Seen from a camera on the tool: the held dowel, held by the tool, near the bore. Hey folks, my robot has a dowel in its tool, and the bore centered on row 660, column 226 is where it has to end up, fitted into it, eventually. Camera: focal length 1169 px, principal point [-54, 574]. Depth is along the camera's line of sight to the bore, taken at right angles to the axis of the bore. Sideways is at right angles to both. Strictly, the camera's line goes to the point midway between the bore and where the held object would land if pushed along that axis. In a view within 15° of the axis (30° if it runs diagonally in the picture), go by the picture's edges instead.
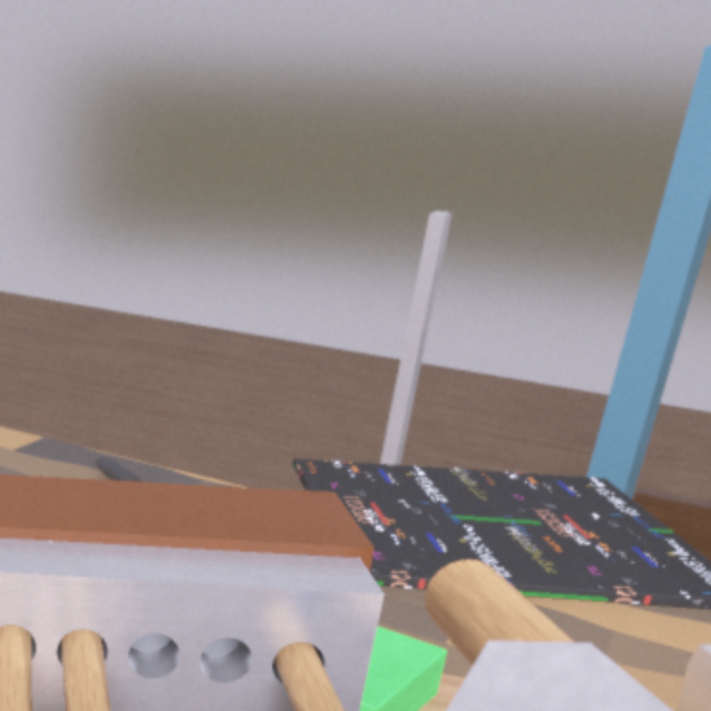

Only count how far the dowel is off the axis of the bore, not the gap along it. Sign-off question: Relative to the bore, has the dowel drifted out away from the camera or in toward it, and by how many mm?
In toward the camera, 40.4 mm
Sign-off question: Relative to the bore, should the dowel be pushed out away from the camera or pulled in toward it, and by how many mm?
Out away from the camera, 40.4 mm
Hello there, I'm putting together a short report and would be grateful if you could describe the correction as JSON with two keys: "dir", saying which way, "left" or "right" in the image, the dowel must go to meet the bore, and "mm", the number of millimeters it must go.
{"dir": "left", "mm": 28.0}
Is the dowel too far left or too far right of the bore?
right
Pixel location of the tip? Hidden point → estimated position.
[463, 595]
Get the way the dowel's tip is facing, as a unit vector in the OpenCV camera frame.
[0.06, -0.35, 0.94]
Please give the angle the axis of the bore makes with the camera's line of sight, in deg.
29.6°
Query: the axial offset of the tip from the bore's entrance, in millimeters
78.4 mm
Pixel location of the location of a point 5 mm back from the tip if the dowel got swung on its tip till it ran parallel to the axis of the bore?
[483, 619]
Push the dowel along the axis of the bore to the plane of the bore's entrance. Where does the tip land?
[287, 379]
